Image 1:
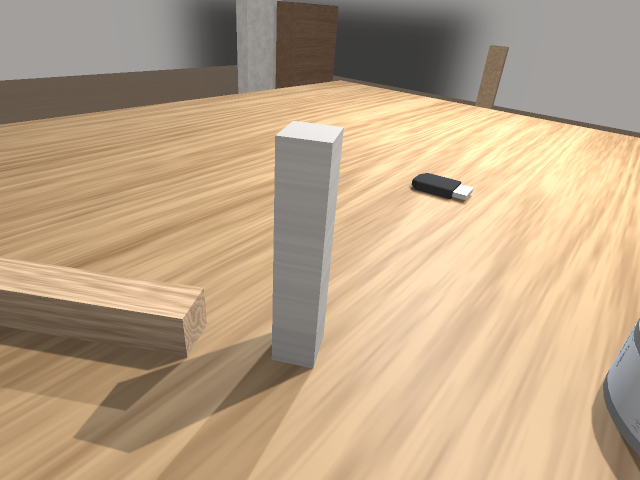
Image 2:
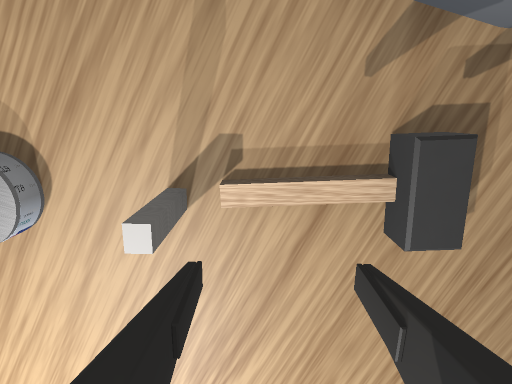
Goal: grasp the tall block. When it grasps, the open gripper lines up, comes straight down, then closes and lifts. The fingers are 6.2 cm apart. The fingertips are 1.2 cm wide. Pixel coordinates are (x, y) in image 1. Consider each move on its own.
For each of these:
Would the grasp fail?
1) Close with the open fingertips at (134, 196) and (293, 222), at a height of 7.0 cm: Yes
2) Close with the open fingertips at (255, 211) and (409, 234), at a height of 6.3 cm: No
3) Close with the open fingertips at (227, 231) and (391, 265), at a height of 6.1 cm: No
